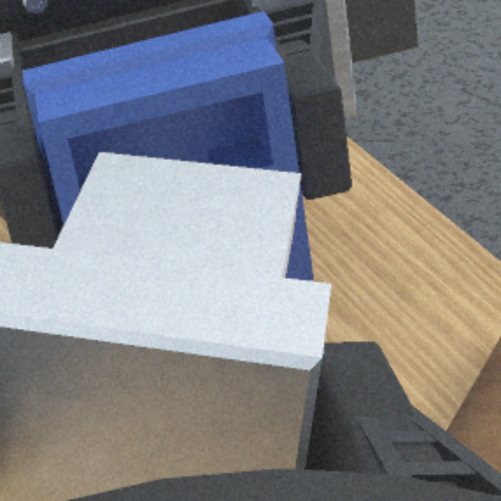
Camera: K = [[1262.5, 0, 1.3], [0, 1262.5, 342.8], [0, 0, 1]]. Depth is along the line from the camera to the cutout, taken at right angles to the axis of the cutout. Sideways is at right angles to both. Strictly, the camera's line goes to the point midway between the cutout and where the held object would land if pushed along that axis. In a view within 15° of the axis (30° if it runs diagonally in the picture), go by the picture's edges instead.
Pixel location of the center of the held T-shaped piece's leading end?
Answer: (191, 249)
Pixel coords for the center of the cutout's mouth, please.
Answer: (181, 203)
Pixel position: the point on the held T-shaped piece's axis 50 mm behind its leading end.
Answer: (123, 474)
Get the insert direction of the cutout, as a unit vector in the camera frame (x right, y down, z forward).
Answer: [-0.02, -0.50, 0.86]
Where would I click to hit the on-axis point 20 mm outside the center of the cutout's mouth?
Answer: (200, 258)
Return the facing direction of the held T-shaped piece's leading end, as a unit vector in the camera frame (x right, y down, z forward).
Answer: [0.27, -0.55, 0.79]
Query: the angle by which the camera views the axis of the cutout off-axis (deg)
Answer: 26°
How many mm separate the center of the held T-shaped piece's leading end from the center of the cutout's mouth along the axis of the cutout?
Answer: 28.0 mm
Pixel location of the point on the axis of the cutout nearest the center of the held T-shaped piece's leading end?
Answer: (208, 283)
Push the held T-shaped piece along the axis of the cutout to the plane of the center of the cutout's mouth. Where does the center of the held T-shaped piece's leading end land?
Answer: (165, 173)
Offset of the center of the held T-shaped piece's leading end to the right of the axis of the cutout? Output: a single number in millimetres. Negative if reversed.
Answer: -0.8
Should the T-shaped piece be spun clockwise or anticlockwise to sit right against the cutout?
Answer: anticlockwise
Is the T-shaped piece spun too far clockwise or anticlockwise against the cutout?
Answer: clockwise
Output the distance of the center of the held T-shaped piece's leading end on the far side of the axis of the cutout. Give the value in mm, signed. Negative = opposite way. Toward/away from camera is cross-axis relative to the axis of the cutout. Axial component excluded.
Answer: -6.1
